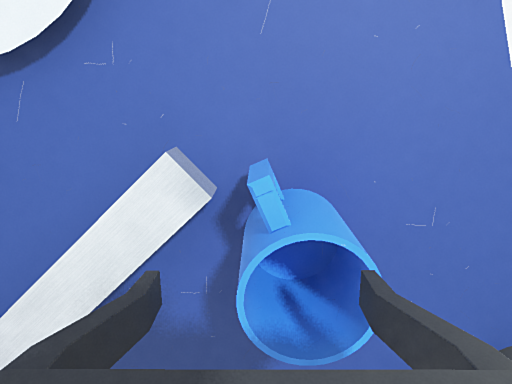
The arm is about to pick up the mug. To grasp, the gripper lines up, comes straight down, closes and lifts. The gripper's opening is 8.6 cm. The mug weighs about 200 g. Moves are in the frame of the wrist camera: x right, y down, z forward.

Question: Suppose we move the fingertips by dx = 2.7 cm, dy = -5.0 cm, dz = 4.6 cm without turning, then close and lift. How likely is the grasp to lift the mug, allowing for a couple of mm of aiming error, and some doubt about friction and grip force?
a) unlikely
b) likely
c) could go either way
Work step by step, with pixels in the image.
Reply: Open fingertips: (230, 177) and (383, 176)
Their height above the table: 4.8 cm
Way in: clear.
The fingers overlap it by 2.9 cm from their tips.
Width at the pads: 1.2 cm
Once gripped, the pads press on it head-on.
Weight: about 200 g
Center of mass: (295, 250), 5.2 cm horizontally from the middle of where it's gripped
The pads can hold that.
Answer: b

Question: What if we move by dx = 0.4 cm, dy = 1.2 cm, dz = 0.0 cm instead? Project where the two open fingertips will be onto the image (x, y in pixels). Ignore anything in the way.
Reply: (171, 315) and (370, 315)

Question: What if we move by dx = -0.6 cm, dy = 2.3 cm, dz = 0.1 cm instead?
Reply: (148, 340) and (345, 340)

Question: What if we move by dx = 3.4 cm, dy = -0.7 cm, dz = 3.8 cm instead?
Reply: (241, 255) and (401, 254)

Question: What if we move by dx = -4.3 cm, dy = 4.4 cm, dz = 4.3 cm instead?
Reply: (104, 345) and (258, 345)
